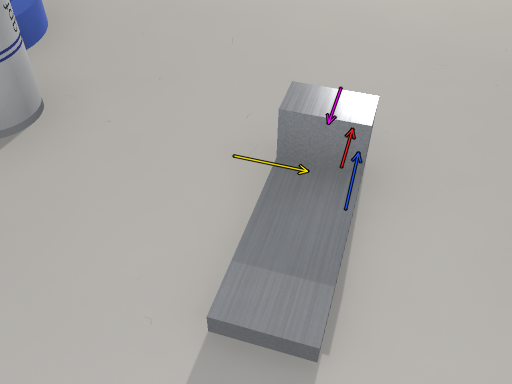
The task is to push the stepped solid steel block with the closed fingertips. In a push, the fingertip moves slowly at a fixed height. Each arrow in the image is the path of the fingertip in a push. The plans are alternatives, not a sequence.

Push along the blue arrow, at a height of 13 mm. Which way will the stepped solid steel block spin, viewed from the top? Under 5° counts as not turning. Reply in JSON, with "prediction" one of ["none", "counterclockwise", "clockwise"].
{"prediction": "counterclockwise"}

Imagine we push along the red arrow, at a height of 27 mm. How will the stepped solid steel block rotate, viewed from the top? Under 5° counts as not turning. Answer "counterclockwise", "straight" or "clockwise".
counterclockwise

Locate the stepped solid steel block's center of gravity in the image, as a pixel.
(310, 185)
